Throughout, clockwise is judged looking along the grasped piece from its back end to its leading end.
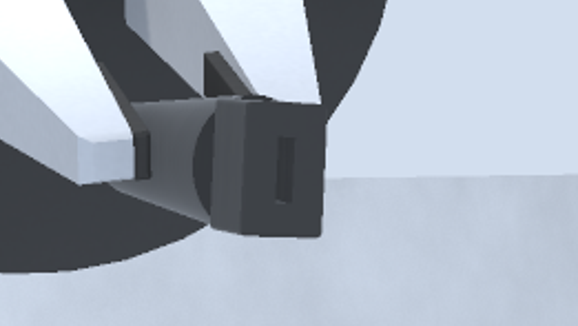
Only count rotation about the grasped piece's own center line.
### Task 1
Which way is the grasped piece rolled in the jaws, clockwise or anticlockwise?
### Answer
Anticlockwise
